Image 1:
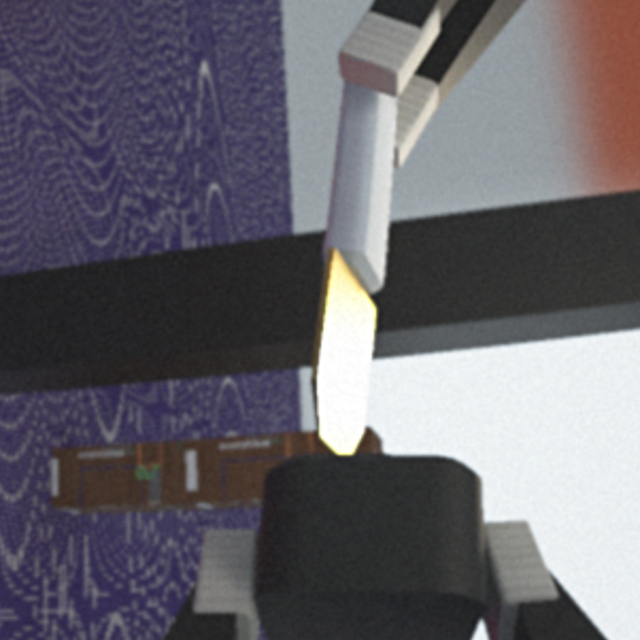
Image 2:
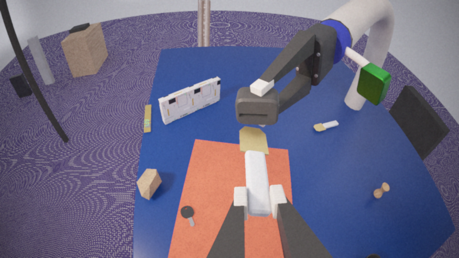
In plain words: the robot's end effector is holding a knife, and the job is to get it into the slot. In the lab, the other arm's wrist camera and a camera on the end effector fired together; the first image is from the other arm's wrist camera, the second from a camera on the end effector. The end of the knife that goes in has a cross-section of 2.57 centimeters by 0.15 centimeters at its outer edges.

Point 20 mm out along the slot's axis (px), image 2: (251, 129)
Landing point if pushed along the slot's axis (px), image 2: (252, 119)

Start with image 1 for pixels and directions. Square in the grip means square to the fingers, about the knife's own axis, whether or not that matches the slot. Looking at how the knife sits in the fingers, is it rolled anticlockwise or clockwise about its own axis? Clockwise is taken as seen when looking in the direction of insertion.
Clockwise
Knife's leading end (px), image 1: (333, 448)

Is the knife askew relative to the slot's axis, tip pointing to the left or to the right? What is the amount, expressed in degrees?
Left, 4 degrees

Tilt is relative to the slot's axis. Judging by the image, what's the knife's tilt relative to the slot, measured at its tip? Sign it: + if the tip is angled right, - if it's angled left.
-4°
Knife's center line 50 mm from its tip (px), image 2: (255, 166)
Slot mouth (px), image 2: (253, 115)
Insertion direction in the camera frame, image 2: [0.16, -0.70, 0.70]
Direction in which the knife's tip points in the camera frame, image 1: [-0.15, 0.88, -0.45]
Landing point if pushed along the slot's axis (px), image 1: (329, 511)
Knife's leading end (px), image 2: (252, 127)
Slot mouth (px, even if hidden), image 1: (357, 511)

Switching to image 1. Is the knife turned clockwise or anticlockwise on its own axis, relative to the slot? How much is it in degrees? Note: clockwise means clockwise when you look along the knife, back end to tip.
Clockwise, 16 degrees

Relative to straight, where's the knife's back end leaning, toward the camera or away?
It's leaning toward the camera.

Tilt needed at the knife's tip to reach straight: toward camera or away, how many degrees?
Toward, 9°

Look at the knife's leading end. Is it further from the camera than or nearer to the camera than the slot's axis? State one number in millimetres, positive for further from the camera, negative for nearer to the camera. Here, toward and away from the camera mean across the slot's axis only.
1
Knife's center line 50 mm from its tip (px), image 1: (359, 214)
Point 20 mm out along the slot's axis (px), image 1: (361, 411)

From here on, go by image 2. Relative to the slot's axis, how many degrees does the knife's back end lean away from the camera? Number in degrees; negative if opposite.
-5
